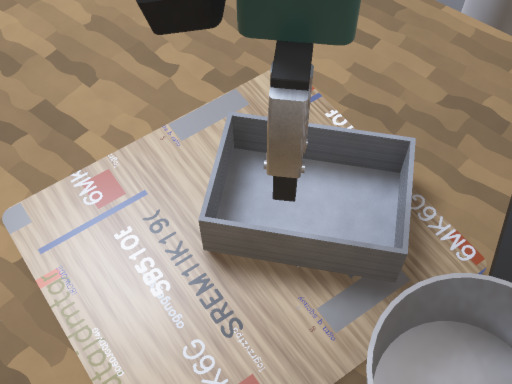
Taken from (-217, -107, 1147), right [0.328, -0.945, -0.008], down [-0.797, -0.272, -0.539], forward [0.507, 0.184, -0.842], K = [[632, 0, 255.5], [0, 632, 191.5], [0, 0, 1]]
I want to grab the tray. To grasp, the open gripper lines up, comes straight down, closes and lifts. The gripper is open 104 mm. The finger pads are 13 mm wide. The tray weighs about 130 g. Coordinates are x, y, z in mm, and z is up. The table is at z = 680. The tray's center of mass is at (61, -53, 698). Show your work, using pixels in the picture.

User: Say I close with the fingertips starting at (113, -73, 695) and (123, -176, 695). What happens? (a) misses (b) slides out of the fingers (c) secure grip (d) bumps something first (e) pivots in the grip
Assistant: Open fingertips: (347, 159) and (467, 182)
Their height above the table: 15 mm
Way in: a finger hits the tray at (352, 129).
Answer: d
